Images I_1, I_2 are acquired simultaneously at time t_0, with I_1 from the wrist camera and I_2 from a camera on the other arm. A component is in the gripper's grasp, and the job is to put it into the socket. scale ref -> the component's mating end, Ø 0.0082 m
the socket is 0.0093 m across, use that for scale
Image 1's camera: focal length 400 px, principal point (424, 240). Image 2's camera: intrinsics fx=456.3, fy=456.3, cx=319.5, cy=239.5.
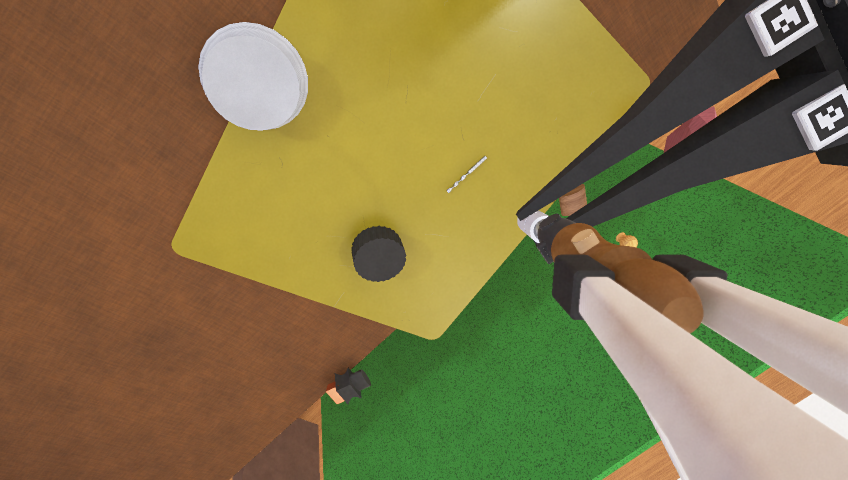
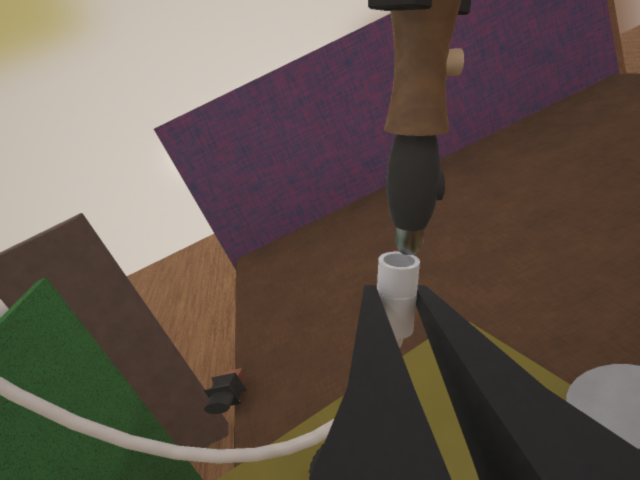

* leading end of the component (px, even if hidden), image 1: (543, 226)
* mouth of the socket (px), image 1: (544, 230)
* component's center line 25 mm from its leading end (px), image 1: (565, 240)
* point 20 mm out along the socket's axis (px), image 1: (560, 240)
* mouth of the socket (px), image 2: (399, 260)
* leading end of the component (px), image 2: (408, 251)
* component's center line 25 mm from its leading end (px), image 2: (413, 168)
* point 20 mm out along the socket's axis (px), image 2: (403, 195)
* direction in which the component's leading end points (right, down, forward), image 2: [0.02, 0.92, 0.40]
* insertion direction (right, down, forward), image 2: [0.00, 0.92, 0.39]
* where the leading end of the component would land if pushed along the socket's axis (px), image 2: (407, 260)
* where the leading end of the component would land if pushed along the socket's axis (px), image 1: (541, 225)
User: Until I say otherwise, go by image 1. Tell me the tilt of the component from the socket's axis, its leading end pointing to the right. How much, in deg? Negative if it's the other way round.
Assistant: -1.0
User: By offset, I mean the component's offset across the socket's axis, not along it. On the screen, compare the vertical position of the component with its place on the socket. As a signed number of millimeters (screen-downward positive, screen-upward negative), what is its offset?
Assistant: -2.0 mm
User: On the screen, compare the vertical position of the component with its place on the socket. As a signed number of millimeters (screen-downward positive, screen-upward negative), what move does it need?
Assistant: +2.0 mm
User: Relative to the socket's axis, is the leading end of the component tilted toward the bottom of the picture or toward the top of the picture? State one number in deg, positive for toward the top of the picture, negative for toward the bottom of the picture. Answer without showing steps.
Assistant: +0.6
